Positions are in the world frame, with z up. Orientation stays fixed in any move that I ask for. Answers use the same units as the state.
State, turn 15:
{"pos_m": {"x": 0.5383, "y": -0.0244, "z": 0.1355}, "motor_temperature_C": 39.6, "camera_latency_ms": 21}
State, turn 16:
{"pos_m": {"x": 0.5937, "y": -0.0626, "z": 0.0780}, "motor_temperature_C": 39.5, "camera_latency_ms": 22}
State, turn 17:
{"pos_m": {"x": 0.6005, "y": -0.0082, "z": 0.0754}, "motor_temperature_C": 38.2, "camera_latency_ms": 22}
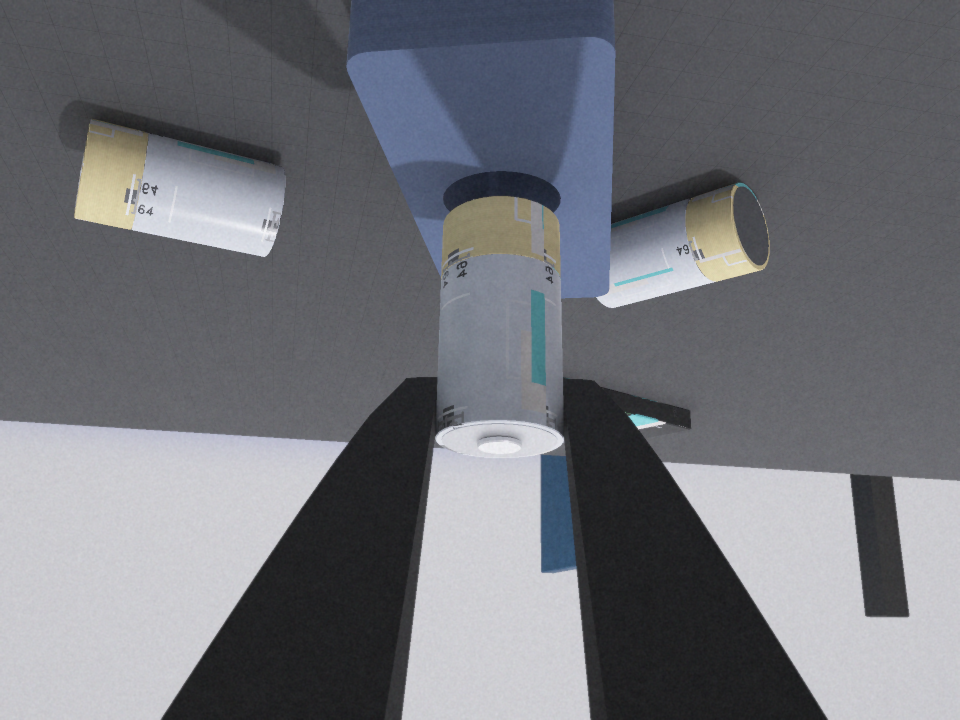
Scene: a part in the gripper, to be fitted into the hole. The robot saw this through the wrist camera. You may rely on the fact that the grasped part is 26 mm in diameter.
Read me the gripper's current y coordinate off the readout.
-0.0082 m

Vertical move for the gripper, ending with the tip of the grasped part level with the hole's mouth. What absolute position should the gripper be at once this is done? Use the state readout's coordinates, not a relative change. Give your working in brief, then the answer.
Now at {"x": 0.6005, "y": -0.0082, "z": 0.0754}
Move by {"x": 0.0000, "y": 0.0000, "z": -0.0066}
x: 0.6005 + 0.0000 = 0.6005
y: -0.0082 + 0.0000 = -0.0082
z: 0.0754 - 0.0066 = 0.0688
Answer: {"x": 0.6005, "y": -0.0082, "z": 0.0688}

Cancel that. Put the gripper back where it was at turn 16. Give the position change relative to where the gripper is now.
{"x": -0.0068, "y": -0.0544, "z": 0.0026}
